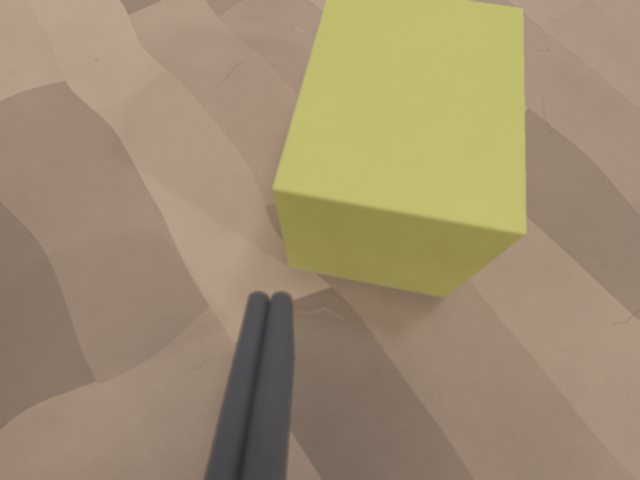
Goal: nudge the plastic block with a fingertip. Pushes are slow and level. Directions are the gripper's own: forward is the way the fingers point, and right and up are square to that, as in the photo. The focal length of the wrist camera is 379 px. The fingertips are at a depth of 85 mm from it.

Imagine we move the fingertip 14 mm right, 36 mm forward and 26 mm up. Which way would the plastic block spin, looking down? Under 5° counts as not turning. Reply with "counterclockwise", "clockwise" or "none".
clockwise

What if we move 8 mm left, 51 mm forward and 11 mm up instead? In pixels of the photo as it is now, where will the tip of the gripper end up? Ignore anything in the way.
[262, 190]

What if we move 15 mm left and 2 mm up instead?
[203, 324]

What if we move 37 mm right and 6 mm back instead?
[446, 353]

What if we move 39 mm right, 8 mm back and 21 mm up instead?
[483, 279]

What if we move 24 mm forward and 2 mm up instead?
[281, 260]

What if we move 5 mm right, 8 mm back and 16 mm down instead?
[292, 407]
